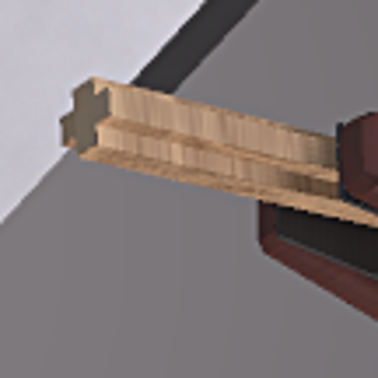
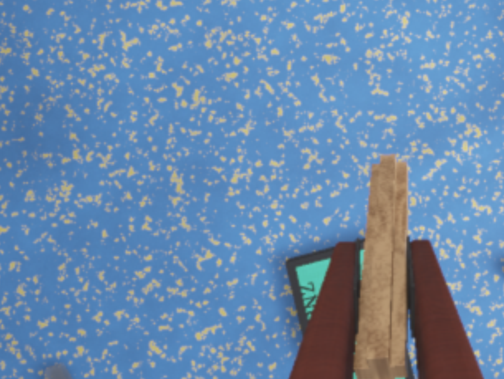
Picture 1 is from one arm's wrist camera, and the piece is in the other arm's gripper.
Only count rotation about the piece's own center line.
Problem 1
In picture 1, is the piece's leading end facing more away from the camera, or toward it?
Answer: toward

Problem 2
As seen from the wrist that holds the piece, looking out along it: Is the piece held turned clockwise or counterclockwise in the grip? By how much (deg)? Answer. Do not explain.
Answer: counterclockwise, 7°

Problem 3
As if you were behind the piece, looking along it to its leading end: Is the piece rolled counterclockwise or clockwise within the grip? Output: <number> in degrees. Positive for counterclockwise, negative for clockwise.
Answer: +7

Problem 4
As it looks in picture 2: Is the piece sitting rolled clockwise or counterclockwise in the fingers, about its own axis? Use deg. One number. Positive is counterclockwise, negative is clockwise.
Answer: +7
